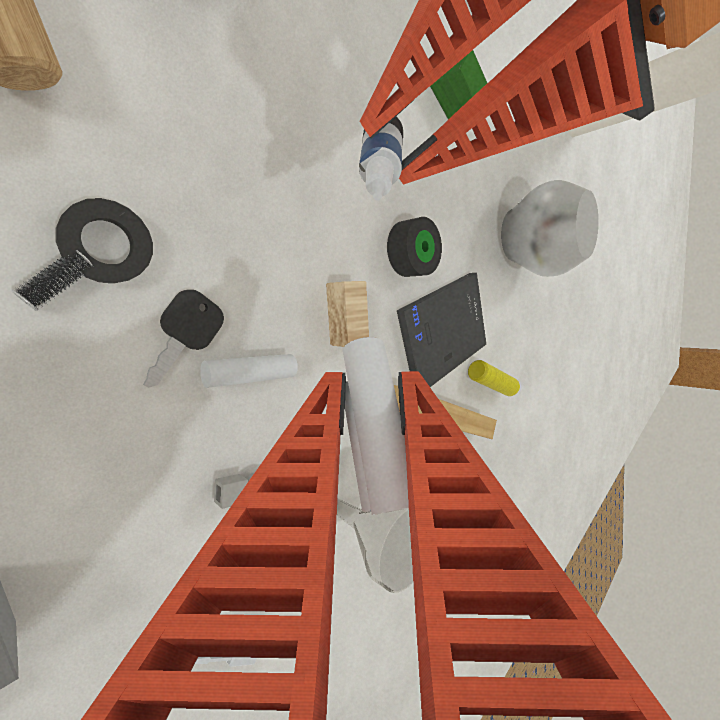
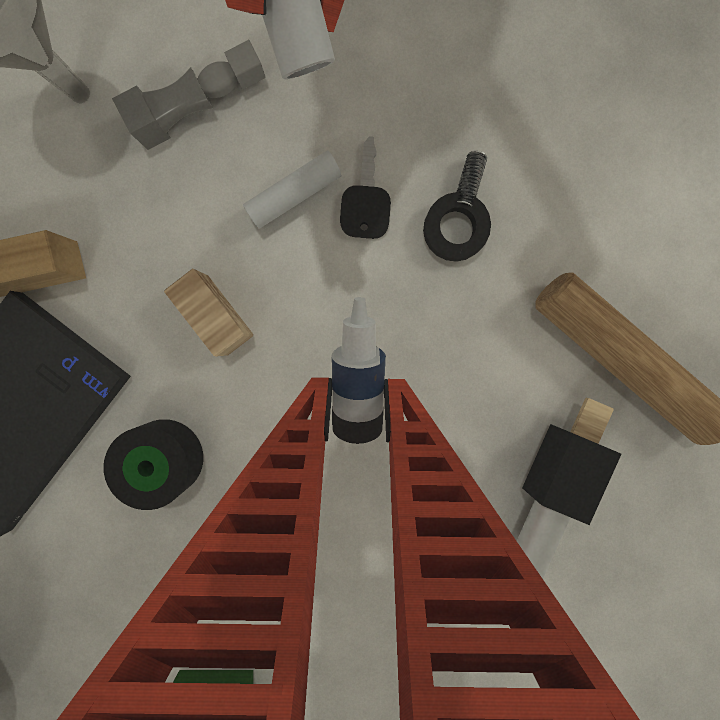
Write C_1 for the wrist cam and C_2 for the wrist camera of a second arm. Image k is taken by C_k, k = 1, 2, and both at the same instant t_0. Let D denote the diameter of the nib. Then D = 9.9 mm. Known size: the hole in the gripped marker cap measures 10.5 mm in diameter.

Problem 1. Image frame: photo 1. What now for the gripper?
Tilt the gripped marker cap's rear end 15 degrees to the left and 10 degrees toward the viewer, pivoting on its leading end. Shift the gripped marker cap 16 mm toward the viewer. Then guide it straight on.

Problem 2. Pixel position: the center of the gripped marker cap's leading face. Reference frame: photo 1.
(363, 346)

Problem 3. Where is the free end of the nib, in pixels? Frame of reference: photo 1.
(377, 196)

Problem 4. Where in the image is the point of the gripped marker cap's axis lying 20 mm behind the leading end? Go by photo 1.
(376, 410)

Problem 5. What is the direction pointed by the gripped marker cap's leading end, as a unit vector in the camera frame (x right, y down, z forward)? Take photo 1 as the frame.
[-0.18, -0.90, 0.39]

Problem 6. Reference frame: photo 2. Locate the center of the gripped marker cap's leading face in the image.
(308, 70)

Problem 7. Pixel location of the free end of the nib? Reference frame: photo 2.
(359, 298)

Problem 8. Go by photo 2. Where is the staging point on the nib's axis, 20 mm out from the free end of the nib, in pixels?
(361, 218)

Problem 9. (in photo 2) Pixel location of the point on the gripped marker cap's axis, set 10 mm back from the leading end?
(292, 14)

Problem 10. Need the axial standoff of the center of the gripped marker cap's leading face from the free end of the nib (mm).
50

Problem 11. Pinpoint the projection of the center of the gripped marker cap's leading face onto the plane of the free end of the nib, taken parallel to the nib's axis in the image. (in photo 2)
(316, 286)

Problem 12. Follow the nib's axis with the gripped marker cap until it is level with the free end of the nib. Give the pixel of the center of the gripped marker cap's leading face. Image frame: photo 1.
(373, 236)

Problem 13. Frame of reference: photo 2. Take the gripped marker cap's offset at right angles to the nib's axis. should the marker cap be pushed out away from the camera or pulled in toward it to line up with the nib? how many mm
pulled in toward the camera, 11 mm
